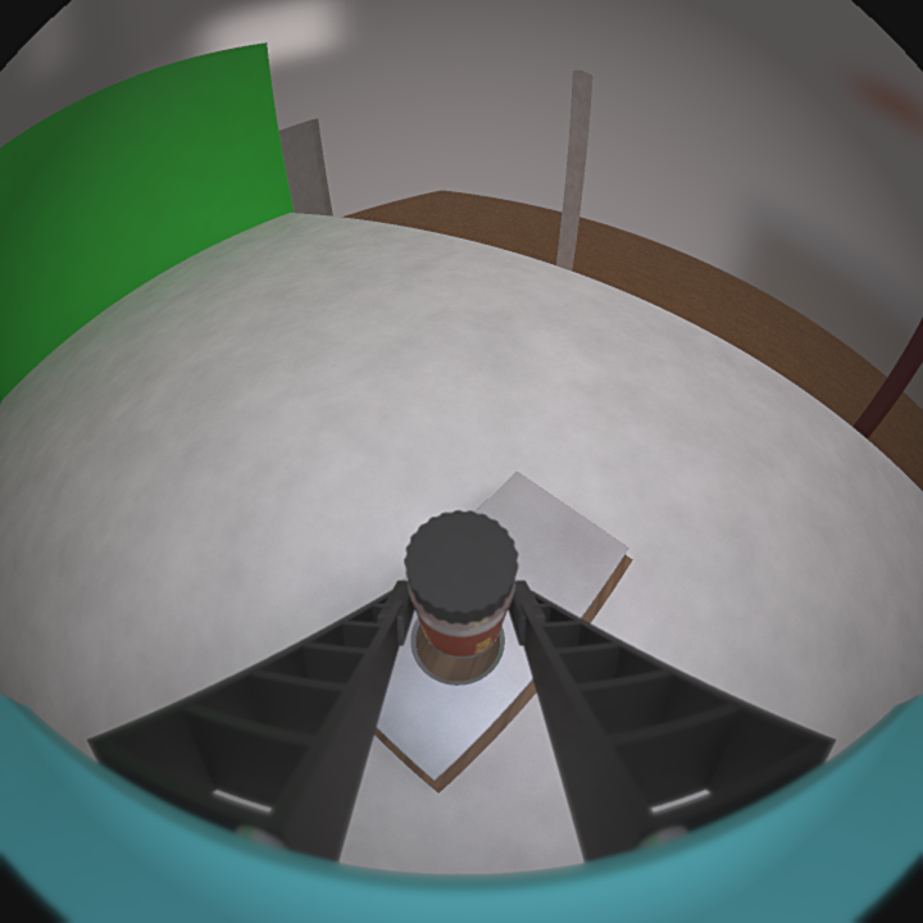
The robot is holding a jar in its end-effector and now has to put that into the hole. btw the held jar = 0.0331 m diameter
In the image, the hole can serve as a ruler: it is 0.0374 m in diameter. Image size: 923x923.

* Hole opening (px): (457, 639)
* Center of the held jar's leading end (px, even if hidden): (461, 622)
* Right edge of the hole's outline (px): (500, 639)
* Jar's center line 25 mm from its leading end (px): (461, 604)
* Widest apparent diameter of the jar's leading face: 68 px
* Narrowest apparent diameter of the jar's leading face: 63 px
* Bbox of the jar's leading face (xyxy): [427, 591, 495, 655]
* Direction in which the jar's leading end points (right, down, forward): [0.00, 0.65, 0.76]
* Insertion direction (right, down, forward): [0.02, 0.62, 0.78]
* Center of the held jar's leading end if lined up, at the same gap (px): (457, 636)
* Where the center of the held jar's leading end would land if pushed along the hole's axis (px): (461, 626)
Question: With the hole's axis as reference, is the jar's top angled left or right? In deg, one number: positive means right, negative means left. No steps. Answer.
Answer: 1
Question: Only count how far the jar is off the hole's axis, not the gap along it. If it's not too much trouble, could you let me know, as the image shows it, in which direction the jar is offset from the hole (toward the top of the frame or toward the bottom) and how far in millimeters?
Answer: Toward the top of the frame, 6.3 mm
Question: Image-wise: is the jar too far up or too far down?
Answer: Too far up
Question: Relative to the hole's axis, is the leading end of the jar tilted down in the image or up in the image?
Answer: Down
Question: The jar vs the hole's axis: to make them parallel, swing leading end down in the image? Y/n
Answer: No
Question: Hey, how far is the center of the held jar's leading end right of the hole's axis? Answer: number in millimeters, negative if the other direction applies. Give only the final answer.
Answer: 1.8
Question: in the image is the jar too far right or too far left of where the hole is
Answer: too far right
